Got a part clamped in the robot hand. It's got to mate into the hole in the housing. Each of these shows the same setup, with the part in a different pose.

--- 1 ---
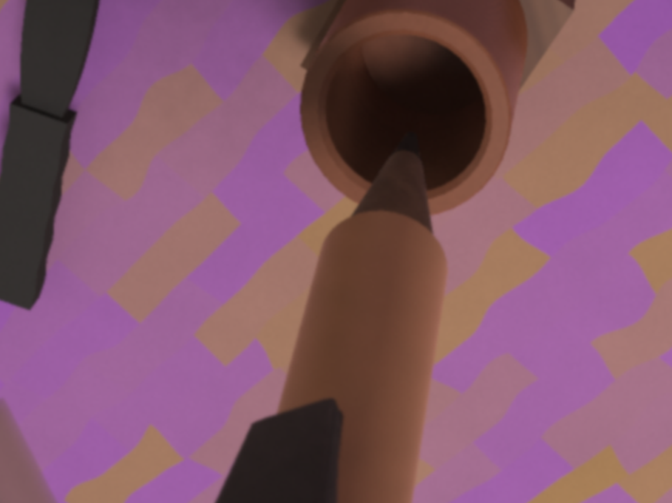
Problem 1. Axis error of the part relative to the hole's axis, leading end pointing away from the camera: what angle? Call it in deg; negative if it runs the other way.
-7
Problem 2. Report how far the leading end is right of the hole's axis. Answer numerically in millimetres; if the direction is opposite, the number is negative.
1.8
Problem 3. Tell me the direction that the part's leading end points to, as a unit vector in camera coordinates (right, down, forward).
[0.10, -0.68, 0.72]

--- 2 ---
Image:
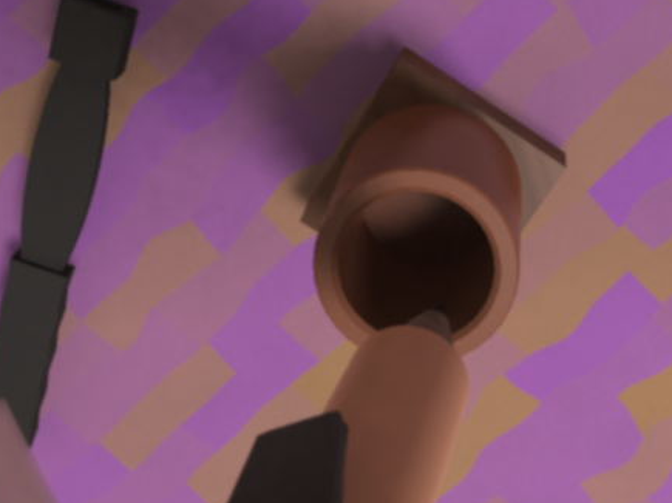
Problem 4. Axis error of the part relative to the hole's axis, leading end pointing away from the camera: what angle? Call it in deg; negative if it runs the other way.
3
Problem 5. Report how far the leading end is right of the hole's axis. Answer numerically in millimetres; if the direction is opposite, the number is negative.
4.7
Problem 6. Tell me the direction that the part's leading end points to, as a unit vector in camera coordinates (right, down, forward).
[0.14, -0.43, 0.89]

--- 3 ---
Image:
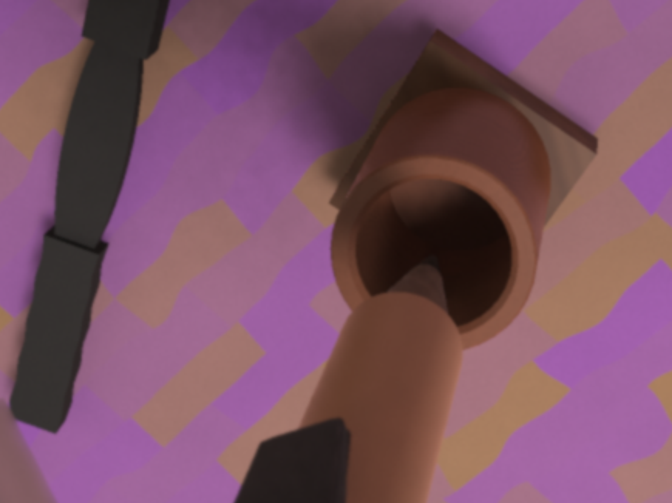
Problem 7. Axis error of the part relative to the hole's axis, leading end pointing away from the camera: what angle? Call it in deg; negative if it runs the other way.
0
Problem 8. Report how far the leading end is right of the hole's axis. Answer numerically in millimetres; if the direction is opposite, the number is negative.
0.0
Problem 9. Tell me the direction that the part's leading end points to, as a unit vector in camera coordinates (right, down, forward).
[0.13, -0.51, 0.85]

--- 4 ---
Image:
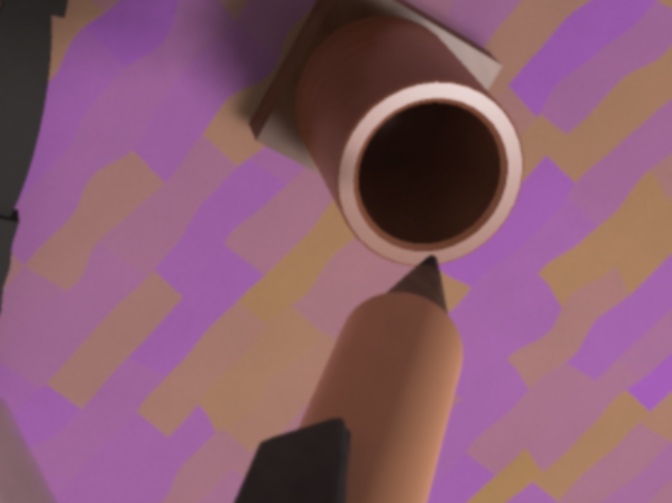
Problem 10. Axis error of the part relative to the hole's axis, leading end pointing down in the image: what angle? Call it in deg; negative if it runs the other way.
3
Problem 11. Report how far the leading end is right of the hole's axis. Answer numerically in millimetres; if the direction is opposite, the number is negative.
-5.9
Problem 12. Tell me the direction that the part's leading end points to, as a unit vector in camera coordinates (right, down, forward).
[0.13, -0.51, 0.85]
